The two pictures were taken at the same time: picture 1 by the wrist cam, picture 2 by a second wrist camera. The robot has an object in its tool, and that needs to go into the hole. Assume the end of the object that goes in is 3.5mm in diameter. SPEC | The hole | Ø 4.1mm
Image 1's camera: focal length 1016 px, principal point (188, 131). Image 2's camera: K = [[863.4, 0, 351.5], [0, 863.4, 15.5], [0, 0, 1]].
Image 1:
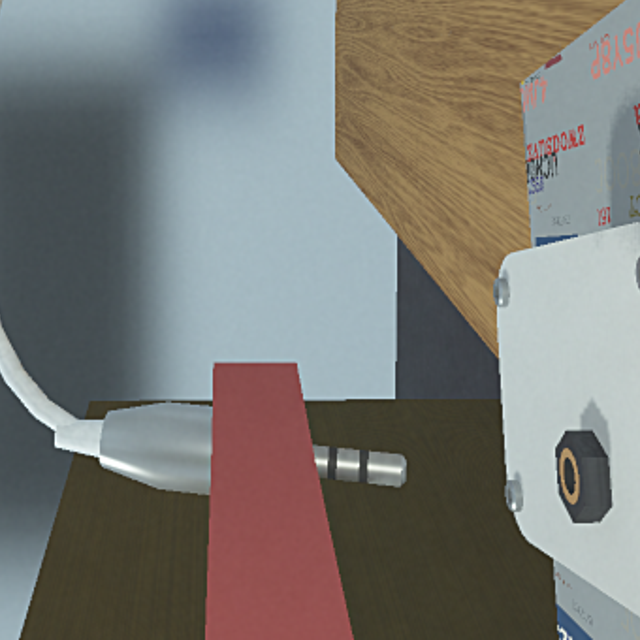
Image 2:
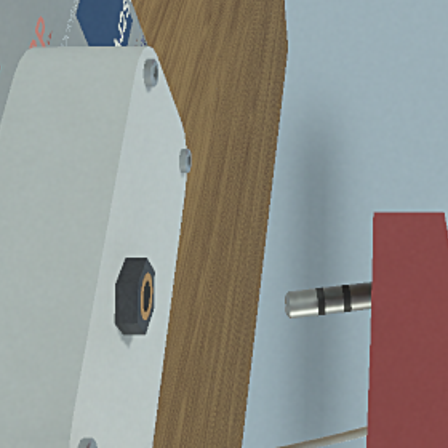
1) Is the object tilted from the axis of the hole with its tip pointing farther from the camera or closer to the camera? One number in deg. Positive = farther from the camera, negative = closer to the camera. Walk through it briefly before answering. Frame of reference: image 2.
If it were straight, the object would be seen about 85° from end-on
It's seen about 92° from end-on
Its tail end leans 92 - 85 = 7° farther from the camera, so its tip points closer to the camera
Answer: -7

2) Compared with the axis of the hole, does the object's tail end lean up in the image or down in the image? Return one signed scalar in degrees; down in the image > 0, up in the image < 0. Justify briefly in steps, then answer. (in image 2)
Tip at (285, 305)
10 mm back along its center line: (359, 296)
If it were straight, that would be at (360, 305)
The difference has a component of 8.5 px up in the image
At about 7.8 px/mm, that's 8.5 / 7.8 = 1.1 mm
Its tail end leans asin(1.1 / 10) = 6° that way, so its tip points down in the image
Answer: -6
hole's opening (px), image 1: (569, 475)
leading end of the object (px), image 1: (405, 471)
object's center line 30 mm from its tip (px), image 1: (147, 443)
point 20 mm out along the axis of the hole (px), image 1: (393, 476)
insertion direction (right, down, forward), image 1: [1.00, -0.01, -0.02]
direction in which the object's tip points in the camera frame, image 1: [0.98, 0.05, -0.18]
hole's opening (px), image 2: (146, 296)
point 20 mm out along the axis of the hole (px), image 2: (294, 295)
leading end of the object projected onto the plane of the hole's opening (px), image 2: (146, 306)
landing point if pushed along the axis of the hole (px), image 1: (572, 470)
